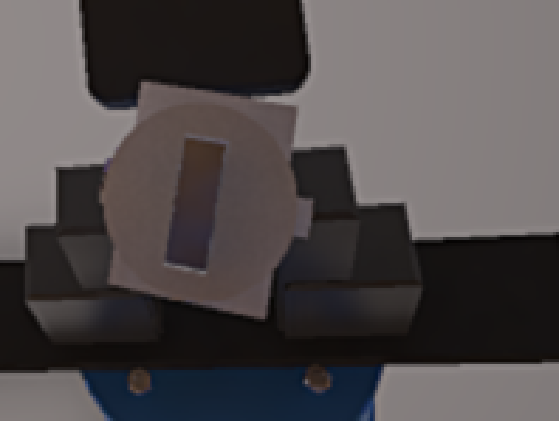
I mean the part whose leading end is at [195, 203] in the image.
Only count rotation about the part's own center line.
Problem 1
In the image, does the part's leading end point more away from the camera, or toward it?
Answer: Toward
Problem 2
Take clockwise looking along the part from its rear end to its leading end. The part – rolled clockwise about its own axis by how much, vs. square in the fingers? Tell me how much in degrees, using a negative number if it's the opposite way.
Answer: -15
